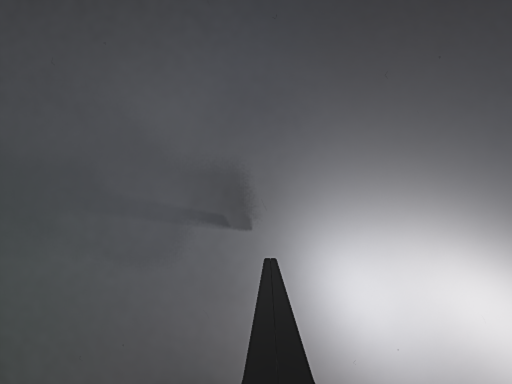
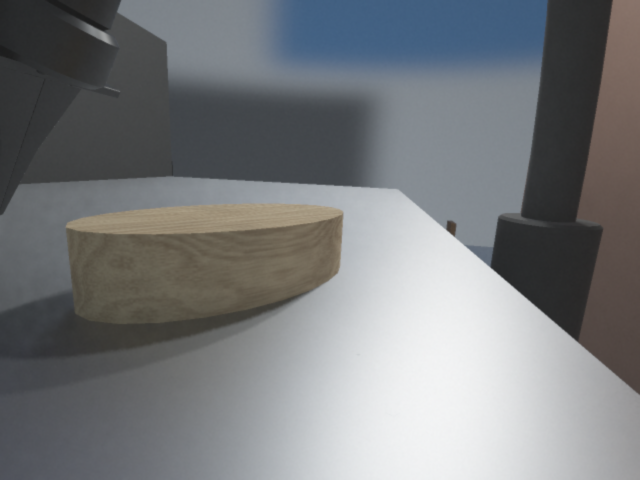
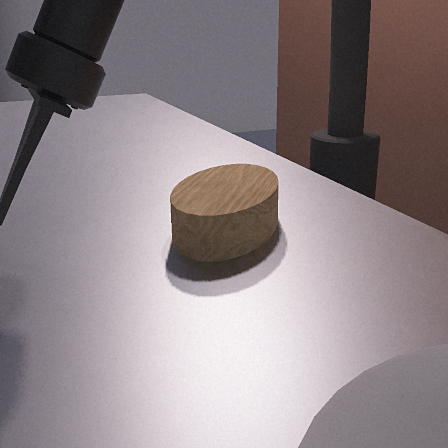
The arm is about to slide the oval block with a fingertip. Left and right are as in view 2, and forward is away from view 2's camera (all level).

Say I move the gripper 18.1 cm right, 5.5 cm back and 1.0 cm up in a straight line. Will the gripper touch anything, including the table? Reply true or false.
true
